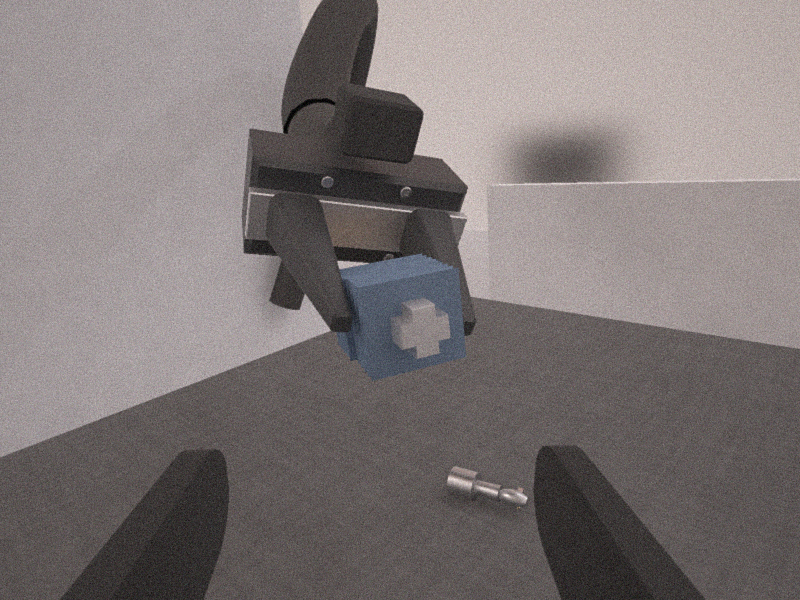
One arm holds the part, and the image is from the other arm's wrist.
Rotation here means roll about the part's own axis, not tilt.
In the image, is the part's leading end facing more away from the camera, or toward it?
Toward

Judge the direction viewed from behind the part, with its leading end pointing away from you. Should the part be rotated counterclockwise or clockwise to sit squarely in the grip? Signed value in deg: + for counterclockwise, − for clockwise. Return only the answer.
15
